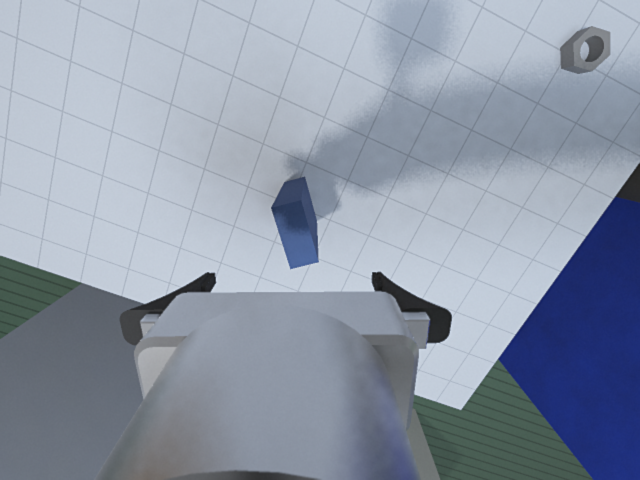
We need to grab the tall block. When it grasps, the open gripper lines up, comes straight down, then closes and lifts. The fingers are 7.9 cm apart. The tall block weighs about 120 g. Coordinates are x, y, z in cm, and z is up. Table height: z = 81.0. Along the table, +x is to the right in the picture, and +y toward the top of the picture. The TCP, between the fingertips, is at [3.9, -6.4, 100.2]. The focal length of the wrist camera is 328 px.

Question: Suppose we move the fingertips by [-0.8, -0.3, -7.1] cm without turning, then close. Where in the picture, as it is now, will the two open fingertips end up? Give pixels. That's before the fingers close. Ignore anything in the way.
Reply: [233, 238] and [344, 238]

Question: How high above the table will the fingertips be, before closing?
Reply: 12.1 cm

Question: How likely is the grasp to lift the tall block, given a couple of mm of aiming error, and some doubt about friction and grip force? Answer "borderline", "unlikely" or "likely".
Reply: unlikely
